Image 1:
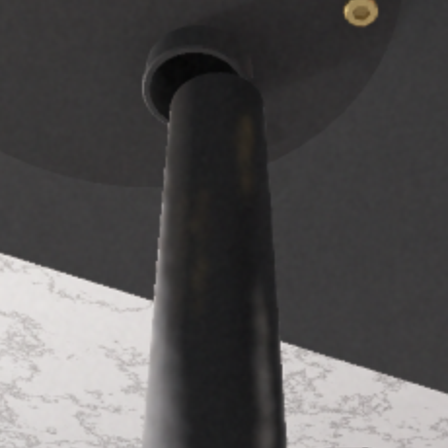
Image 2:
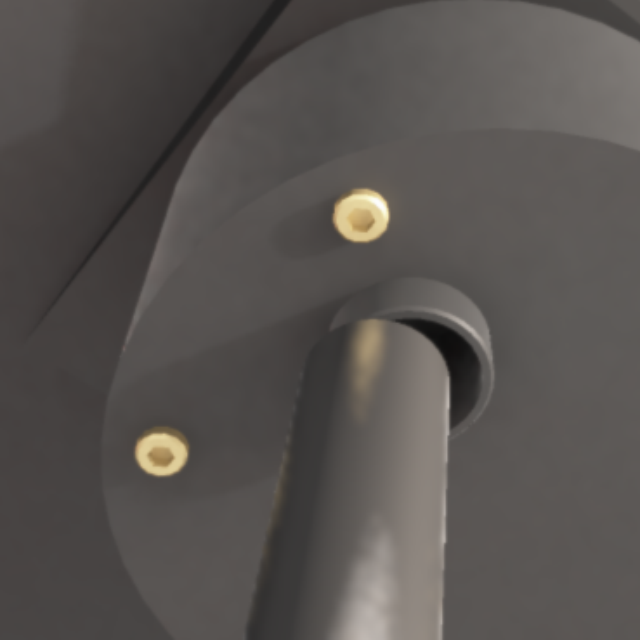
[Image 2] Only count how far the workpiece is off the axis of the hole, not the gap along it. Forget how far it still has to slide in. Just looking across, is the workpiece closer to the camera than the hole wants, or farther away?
closer
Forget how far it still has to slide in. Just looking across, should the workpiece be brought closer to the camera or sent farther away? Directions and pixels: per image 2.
farther away
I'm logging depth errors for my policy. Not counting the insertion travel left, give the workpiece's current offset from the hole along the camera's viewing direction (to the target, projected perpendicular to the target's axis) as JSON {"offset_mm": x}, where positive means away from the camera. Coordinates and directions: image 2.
{"offset_mm": -1.9}
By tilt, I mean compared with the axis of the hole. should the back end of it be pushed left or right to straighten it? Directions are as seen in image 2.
right
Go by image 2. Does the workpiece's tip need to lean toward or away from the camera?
It needs to lean toward the camera.
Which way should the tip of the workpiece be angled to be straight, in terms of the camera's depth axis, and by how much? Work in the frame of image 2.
Toward the camera, 2°
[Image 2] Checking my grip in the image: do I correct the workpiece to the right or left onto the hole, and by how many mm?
Right, 4.0 mm
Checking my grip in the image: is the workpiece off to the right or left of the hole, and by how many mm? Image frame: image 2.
Left, 4.0 mm
